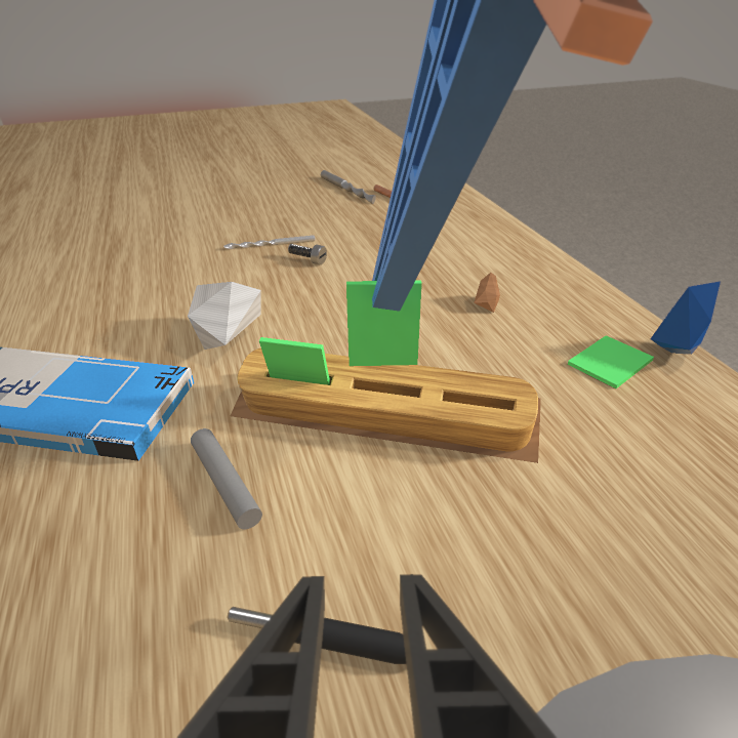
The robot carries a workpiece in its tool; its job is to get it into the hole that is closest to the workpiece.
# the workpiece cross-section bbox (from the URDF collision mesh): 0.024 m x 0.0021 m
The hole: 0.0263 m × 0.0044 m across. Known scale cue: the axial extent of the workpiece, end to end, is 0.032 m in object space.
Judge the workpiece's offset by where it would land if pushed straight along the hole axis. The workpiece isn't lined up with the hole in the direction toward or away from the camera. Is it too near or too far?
Too near
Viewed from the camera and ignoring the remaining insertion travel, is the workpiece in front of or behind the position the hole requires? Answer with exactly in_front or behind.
in_front
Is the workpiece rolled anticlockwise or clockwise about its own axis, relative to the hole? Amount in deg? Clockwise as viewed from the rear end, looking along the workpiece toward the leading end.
14.2 degrees anticlockwise
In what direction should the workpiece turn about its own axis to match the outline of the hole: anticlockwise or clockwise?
clockwise
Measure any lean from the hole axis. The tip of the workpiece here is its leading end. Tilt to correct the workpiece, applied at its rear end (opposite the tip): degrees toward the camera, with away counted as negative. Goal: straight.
14.8°
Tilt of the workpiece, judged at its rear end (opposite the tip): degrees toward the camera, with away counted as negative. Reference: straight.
-14.8°
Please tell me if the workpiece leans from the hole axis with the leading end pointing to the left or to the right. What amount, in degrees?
3.6 degrees left
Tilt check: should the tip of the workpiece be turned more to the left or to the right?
right
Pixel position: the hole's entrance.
[386, 387]
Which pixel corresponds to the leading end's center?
[383, 364]
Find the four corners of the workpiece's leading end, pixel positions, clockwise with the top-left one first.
[349, 363], [417, 361], [417, 365], [349, 366]
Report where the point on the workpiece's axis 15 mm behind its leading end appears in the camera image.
[383, 327]
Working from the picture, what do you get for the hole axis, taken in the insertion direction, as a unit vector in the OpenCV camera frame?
[0.06, 0.63, 0.78]
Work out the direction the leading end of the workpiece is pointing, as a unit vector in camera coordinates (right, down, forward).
[0.01, 0.81, 0.59]
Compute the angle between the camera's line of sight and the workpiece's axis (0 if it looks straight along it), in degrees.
54.9
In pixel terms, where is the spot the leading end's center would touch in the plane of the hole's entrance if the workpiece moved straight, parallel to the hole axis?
[385, 394]
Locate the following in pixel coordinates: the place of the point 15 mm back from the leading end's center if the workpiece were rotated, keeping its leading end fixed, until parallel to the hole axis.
[381, 335]
